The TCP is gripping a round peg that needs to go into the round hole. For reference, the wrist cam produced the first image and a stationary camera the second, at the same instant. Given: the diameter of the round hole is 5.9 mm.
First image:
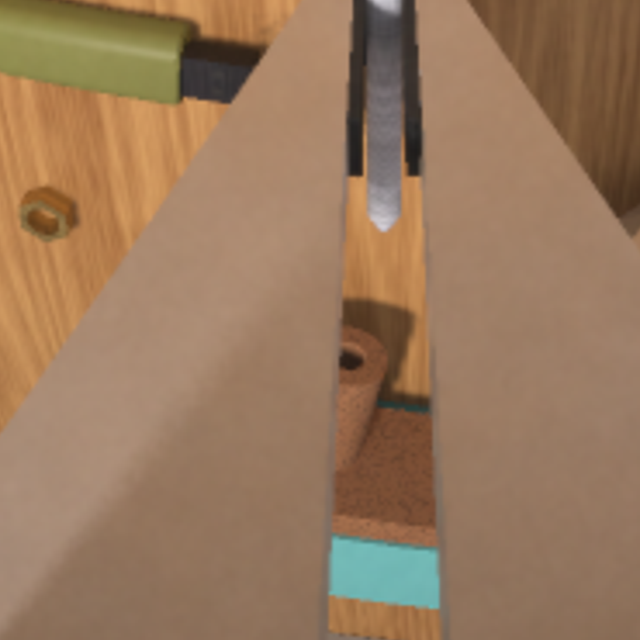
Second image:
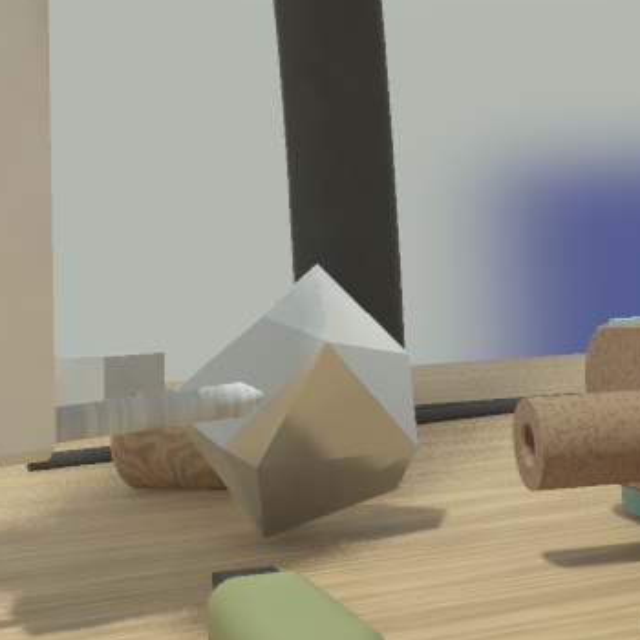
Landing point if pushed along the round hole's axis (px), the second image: x=525, y=380
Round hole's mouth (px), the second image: x=527, y=444
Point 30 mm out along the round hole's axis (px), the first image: x=377, y=242
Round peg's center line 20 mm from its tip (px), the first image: x=384, y=119
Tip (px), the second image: x=261, y=396
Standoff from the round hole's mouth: 42.7 mm
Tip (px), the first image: x=384, y=228
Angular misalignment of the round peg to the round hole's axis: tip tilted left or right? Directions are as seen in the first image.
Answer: Right
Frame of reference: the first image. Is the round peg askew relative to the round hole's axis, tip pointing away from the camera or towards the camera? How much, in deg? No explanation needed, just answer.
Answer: 2° towards
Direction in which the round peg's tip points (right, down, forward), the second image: [0.90, -0.03, 0.42]
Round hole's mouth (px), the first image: x=348, y=356
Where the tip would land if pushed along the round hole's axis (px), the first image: x=339, y=397
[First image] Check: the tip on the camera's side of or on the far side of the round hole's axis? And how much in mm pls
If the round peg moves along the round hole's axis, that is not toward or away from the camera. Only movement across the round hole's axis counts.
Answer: 10.1 mm to the camera's side
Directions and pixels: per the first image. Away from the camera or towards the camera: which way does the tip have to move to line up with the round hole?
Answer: Away
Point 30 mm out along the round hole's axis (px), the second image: x=344, y=458
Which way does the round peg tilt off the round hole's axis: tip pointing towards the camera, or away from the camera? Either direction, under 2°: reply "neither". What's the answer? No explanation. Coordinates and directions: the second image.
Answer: Away
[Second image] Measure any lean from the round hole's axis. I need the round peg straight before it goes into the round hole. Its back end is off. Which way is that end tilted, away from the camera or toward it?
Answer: Toward the camera.
